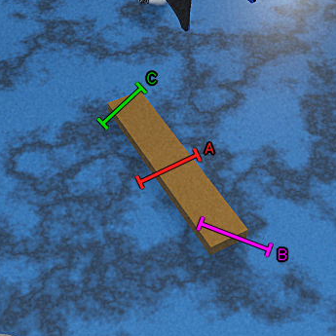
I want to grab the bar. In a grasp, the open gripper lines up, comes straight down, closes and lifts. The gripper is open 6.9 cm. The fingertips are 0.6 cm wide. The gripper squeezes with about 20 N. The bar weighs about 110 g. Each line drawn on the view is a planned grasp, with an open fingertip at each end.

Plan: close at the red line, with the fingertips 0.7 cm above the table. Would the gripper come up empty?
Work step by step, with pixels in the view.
Open fingertips: (139, 182) and (197, 154)
Way in: clear.
The fingers overlap it by 0.6 cm from their tips.
Width at the pads: 4.0 cm
Once gripped, the pads press on it head-on.
Weight: about 110 g
Center of mass: (172, 165), 0.3 cm horizontally from the middle of where it's gripped
The pads can hold that.
Answer: No
